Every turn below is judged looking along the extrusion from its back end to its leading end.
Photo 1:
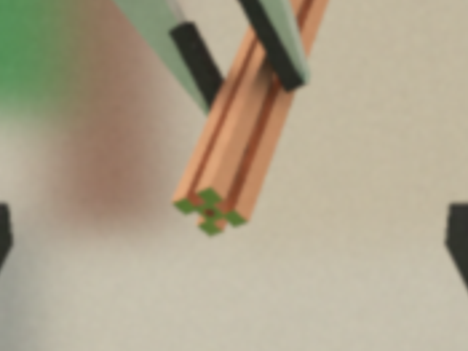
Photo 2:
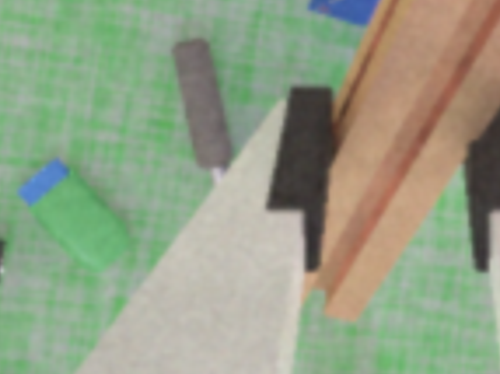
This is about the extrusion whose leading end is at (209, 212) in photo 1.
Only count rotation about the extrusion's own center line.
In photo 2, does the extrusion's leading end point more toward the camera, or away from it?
Away
